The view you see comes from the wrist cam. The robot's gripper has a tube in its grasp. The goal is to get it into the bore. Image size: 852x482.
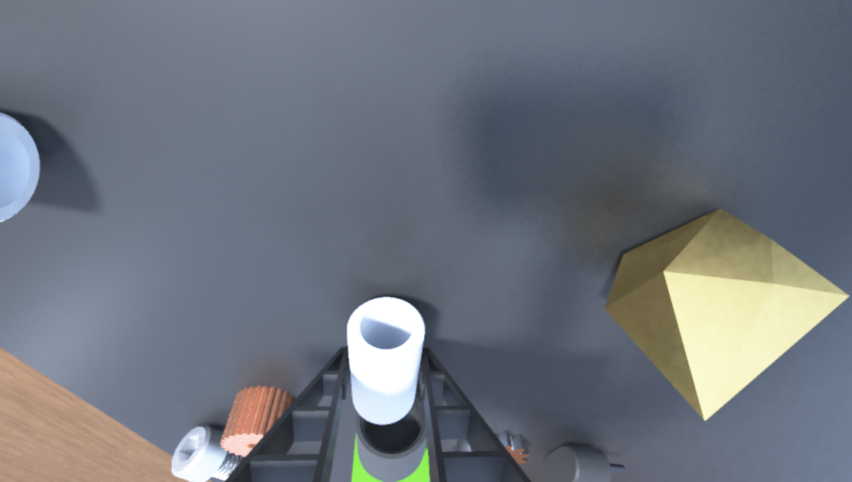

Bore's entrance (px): (393, 418)
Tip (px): (383, 392)
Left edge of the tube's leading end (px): (352, 392)
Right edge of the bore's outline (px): (422, 418)
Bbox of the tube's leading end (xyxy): [352, 364, 414, 424]
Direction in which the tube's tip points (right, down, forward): [-0.10, 0.74, 0.66]
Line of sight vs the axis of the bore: 24°
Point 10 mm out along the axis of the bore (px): (393, 408)
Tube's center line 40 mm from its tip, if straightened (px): (385, 338)
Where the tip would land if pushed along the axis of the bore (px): (383, 411)
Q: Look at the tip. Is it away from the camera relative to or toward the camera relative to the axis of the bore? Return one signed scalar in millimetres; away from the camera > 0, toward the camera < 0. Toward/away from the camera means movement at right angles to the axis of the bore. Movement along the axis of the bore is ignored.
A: +3
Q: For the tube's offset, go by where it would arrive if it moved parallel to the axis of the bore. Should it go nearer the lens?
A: Yes
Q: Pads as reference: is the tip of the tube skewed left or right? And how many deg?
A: 0°
